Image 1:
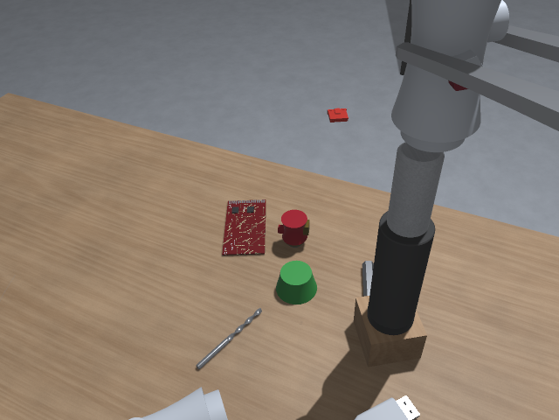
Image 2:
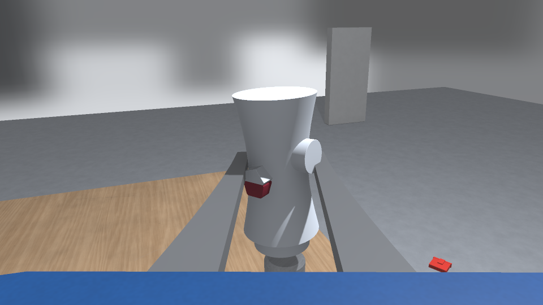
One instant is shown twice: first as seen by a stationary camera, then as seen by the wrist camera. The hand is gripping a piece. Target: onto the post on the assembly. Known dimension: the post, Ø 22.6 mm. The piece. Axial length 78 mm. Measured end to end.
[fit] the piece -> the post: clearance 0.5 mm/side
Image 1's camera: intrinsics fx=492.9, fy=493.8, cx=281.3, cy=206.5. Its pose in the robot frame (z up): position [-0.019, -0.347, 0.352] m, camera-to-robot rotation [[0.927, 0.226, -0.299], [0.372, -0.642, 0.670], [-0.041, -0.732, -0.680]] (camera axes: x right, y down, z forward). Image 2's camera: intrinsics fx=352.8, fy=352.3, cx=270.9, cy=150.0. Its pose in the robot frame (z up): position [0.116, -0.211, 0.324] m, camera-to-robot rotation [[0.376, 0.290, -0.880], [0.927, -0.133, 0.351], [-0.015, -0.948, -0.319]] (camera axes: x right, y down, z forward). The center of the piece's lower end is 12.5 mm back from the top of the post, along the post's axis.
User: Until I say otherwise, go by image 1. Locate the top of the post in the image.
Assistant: (421, 149)

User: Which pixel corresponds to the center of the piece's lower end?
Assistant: (432, 133)

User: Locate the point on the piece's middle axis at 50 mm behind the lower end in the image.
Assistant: (450, 28)

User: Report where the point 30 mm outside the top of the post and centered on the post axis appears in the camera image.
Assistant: (431, 95)

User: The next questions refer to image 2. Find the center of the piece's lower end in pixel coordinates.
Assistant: (281, 241)

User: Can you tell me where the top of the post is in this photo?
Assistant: (284, 256)

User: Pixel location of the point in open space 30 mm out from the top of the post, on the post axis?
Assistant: (284, 207)

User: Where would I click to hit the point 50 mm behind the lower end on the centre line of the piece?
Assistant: (277, 151)

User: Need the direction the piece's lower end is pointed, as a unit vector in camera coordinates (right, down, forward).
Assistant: [0.05, 0.95, 0.31]

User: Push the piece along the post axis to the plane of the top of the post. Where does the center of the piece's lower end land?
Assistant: (282, 261)

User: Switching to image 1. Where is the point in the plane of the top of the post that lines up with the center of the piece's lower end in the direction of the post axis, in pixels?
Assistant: (428, 155)

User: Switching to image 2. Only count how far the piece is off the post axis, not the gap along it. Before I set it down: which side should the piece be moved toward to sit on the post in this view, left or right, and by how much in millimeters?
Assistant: Right, 1.4 millimeters

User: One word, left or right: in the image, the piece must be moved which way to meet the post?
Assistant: right

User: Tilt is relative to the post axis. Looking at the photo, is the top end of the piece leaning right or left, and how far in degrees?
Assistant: Left, 2°

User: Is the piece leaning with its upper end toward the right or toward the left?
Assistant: Its upper end is leaning toward the left.

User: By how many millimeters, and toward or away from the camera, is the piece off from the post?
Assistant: 4.8 mm toward the camera.

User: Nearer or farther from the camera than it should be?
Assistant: nearer
